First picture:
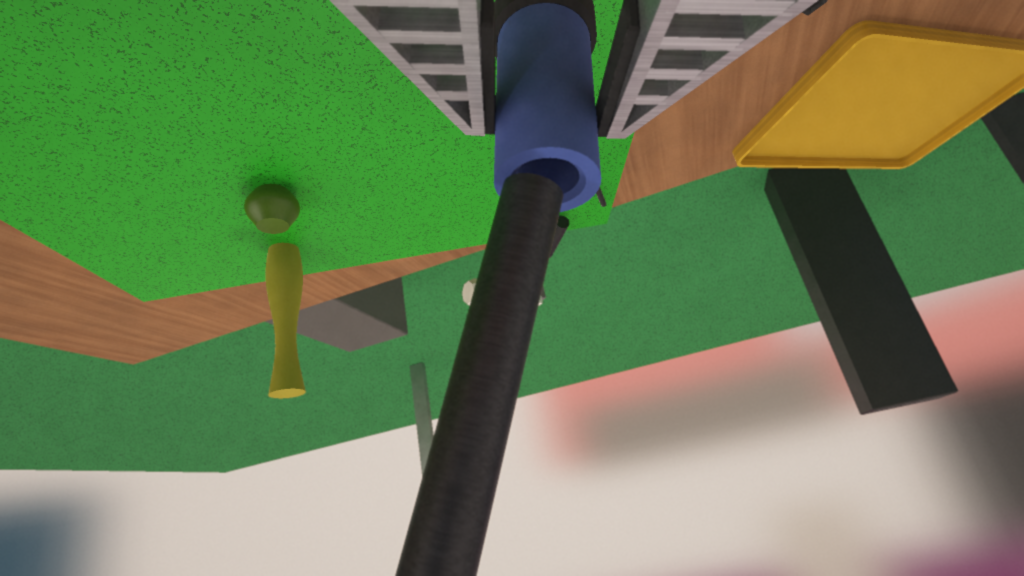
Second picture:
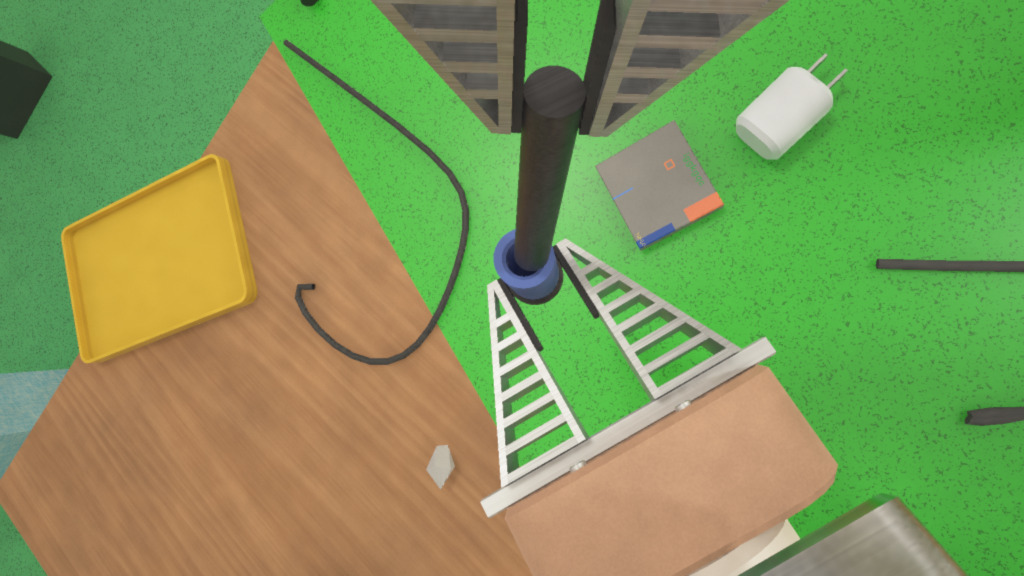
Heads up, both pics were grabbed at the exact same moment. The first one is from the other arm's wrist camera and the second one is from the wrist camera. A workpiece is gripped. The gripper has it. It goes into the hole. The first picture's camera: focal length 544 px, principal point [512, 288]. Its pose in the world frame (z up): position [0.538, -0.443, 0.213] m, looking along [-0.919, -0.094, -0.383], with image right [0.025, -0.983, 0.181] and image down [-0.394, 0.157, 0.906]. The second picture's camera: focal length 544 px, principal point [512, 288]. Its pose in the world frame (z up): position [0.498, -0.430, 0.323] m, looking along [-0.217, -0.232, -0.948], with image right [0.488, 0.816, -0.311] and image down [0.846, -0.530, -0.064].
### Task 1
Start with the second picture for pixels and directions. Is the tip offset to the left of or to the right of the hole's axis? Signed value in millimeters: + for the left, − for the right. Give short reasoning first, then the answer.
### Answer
Tip at [531, 254], hole at [523, 257]
Gap along the axis ≈ 2.4 mm
Pushed straight in, it lands at [532, 255]
Its miss has a component of 8.5 px to the right
Scale that way ≈ 3.13 px/mm
Offset = 8.5 / 3.13 = 2.7 mm
So: -2.7
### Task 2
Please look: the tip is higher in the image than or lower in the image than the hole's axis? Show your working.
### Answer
Tip at [531, 254], hole at [523, 257]
Gap along the axis ≈ 2.4 mm
Pushed straight in, it lands at [532, 255]
Its miss has a component of 1.9 px toward the top of the picture
Scale that way ≈ 3.1 px/mm
Offset = 1.9 / 3.1 = 0.6 mm
So: Higher
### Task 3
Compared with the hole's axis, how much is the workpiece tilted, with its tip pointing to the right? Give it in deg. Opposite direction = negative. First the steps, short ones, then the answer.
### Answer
Tip at [531, 254]
50 mm back along its center line: [543, 173]
If it were straight, that would be at [511, 214]
The difference has a component of 30.8 px to the right
At about 4.44 px/mm, that's 30.8 / 4.44 = 6.9 mm
Its back end leans asin(6.9 / 50) = 8° that way, so its tip points to the left
So: -8
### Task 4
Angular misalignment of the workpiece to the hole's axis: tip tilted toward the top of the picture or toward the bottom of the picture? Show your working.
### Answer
Tip at [531, 254]
50 mm back along its center line: [543, 173]
If it were straight, that would be at [511, 214]
The difference has a component of 42.2 px toward the top of the picture
At about 4.33 px/mm, that's 42.2 / 4.33 = 9.7 mm
Its back end leans asin(9.7 / 50) = 11° that way, so its tip points toward the bottom of the picture
So: Down
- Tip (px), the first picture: [533, 190]
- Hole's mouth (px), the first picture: [547, 183]
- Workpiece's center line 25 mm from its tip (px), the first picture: [500, 320]
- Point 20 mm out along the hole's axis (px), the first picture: [549, 280]
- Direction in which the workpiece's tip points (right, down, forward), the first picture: [0.23, -0.91, 0.35]
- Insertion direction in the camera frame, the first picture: [0.01, -0.90, 0.44]
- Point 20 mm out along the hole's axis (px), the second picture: [516, 245]
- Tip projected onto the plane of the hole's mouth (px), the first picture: [533, 180]
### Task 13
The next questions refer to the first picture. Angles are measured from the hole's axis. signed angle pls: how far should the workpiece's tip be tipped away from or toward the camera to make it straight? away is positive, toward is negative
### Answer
+5°
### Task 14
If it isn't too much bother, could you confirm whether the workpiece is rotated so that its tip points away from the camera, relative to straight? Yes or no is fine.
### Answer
No
